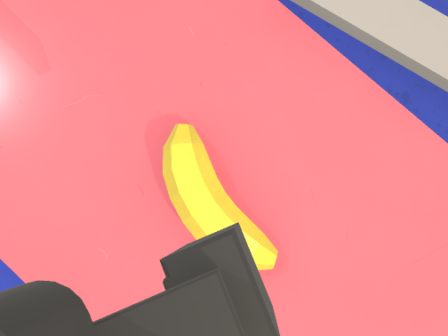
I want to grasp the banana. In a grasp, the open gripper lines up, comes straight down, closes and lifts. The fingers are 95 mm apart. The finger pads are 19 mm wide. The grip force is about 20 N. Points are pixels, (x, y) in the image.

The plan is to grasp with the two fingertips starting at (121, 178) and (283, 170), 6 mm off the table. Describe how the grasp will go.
It's held firmly, and lifts cleanly.
